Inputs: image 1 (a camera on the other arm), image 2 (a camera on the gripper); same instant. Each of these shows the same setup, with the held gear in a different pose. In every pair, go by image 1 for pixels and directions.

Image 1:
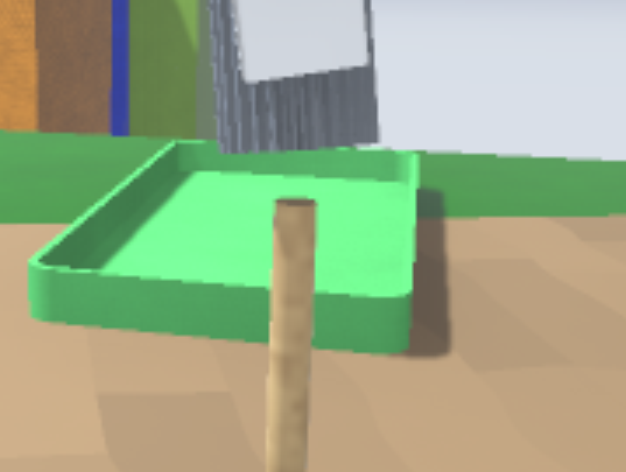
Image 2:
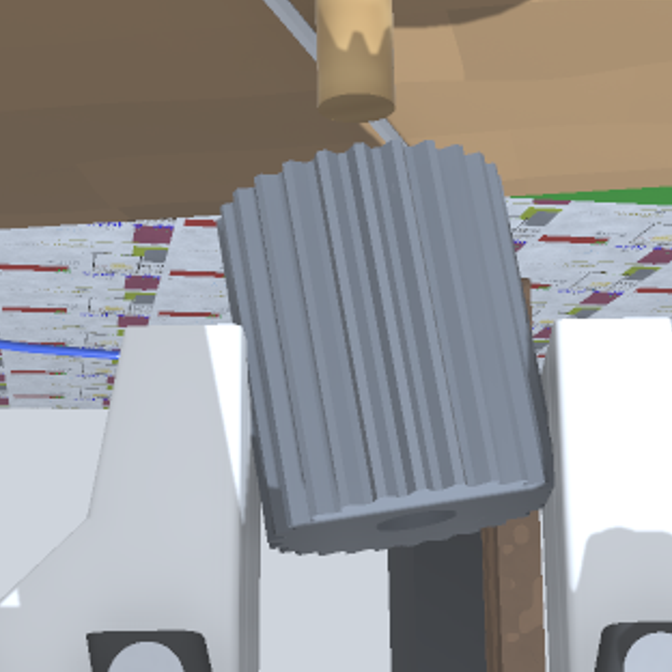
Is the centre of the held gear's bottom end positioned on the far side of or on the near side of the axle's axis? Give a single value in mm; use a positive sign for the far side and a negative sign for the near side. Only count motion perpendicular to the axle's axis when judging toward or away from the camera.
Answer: 0.0
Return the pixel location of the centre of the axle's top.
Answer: (295, 201)
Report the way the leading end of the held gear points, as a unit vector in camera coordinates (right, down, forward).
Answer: [0.07, 1.00, 0.04]

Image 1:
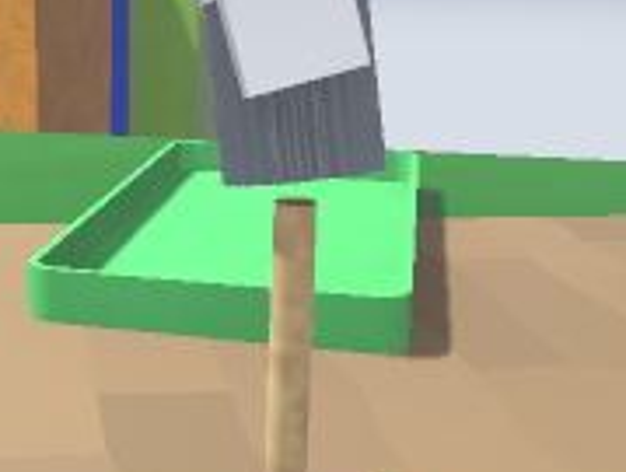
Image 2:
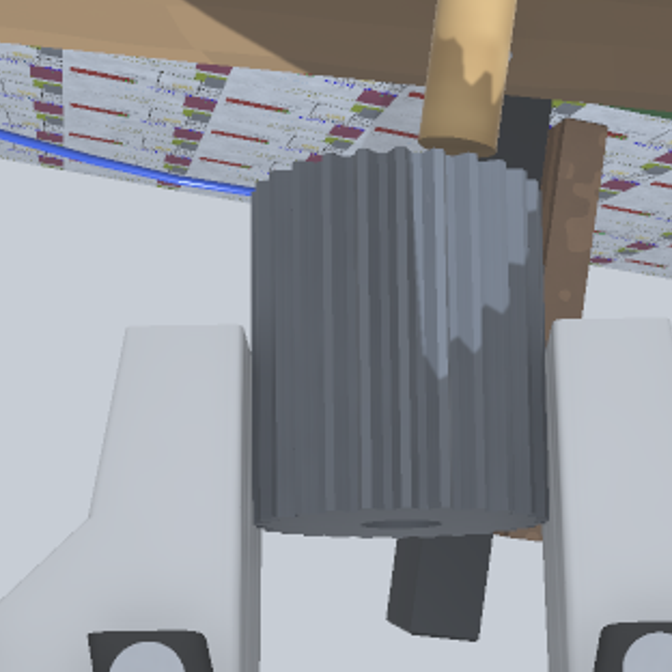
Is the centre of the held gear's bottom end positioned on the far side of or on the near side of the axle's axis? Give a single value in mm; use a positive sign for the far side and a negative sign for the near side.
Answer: -3.7
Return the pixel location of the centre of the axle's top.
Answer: (295, 201)
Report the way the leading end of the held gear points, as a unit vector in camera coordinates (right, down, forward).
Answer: [0.12, 0.99, 0.03]

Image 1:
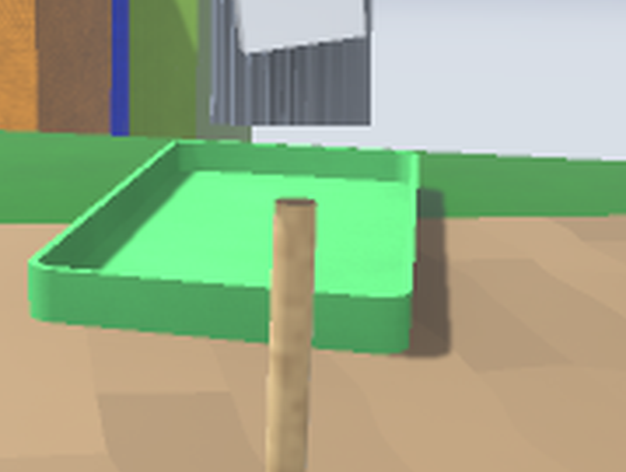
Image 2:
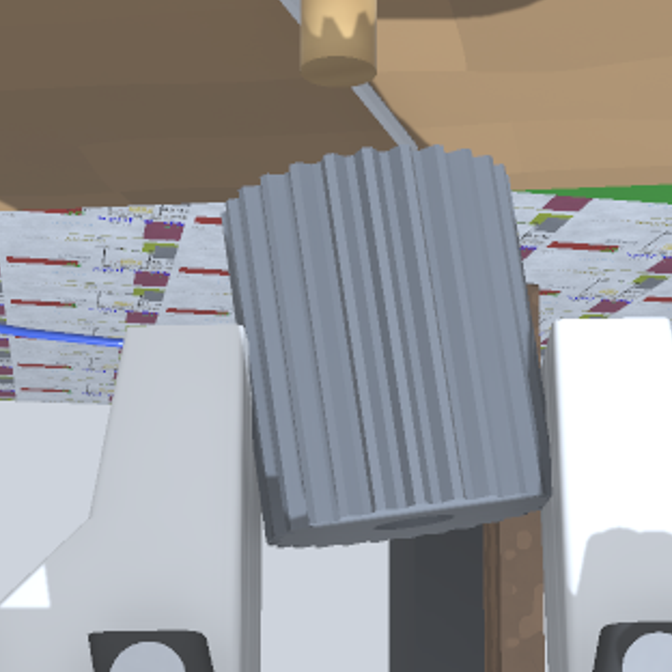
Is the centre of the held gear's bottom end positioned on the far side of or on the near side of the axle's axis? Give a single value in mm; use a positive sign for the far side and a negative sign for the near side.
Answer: 1.9
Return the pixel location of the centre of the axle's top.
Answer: (295, 201)
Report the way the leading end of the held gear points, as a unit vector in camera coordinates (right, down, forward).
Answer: [0.00, 1.00, 0.04]

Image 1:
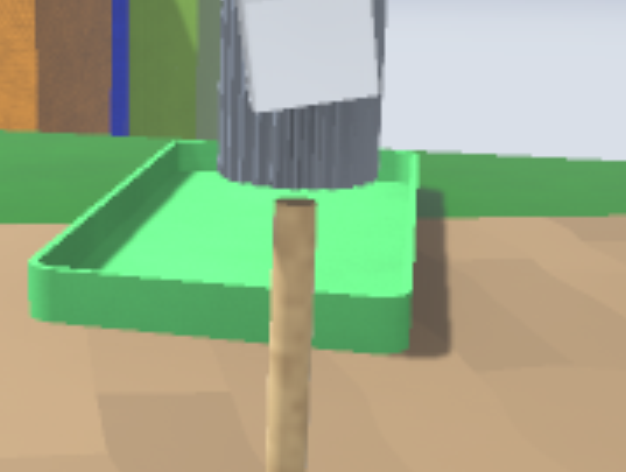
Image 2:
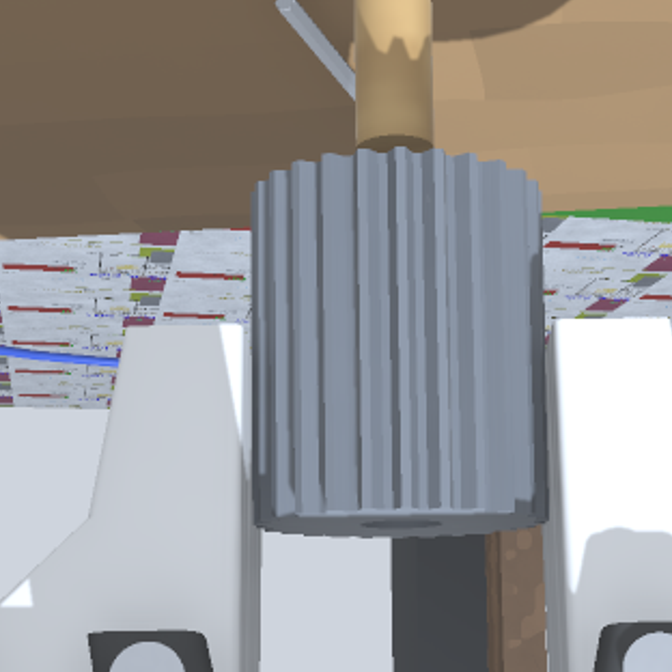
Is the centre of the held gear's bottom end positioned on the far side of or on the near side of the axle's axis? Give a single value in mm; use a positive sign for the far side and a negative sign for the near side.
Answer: 0.0
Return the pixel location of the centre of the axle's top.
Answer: (295, 201)
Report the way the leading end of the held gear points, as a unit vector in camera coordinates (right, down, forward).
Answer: [0.00, 0.98, 0.19]
